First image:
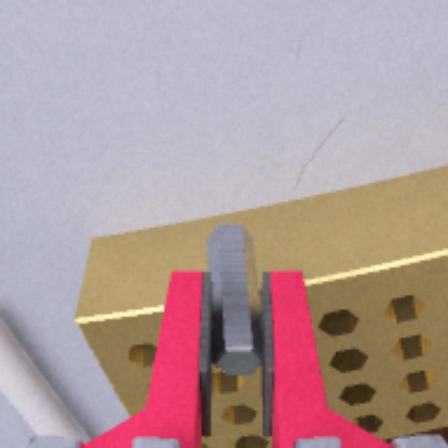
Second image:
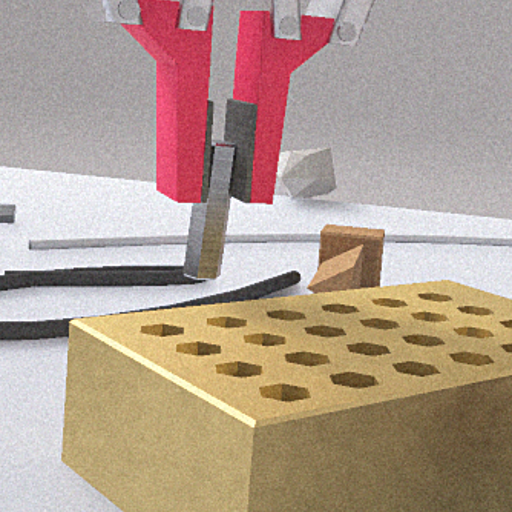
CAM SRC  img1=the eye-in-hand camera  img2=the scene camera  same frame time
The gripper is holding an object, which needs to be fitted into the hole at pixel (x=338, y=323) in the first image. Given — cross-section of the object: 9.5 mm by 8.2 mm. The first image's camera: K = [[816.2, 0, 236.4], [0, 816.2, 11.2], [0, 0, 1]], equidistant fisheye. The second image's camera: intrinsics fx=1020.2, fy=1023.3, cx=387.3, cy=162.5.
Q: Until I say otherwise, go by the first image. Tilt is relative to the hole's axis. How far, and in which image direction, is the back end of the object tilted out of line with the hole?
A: 3° to the right
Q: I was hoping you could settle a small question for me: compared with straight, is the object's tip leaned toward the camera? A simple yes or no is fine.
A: Yes
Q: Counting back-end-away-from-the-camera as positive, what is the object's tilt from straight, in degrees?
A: 2 degrees
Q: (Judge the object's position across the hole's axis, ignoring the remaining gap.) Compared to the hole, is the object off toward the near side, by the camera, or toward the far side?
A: Toward the near side, 30.2 mm.
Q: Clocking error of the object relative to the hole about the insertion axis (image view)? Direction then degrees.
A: CW 14 deg
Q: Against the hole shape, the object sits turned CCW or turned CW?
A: CW
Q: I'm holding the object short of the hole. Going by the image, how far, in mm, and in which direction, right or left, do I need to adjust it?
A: 22.1 mm, right
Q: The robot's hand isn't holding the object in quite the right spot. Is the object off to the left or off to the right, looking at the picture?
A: It's off to the left.
